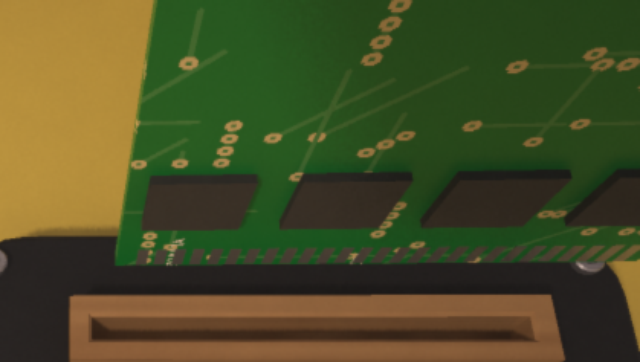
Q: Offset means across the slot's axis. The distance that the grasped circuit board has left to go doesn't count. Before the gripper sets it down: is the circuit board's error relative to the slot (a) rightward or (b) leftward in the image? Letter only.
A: a
